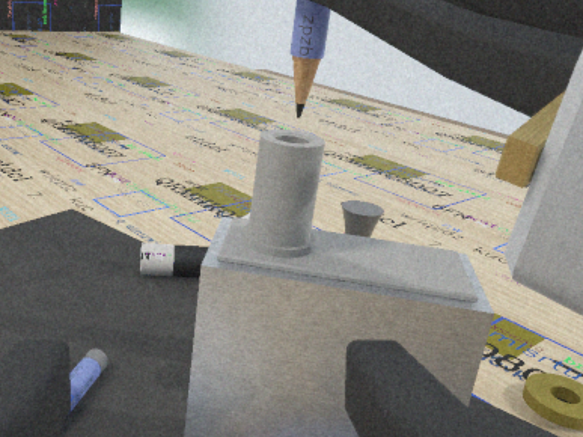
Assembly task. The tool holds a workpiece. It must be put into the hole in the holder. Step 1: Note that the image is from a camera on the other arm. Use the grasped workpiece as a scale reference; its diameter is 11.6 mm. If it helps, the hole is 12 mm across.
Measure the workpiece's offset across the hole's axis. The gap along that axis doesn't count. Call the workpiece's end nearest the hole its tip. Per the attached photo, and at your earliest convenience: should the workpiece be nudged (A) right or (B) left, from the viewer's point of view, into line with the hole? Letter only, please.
B

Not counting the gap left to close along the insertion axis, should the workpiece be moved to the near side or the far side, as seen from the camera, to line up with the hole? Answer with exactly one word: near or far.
near

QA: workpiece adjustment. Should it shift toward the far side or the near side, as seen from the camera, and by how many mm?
Near side, 5 mm

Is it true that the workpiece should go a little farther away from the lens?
No
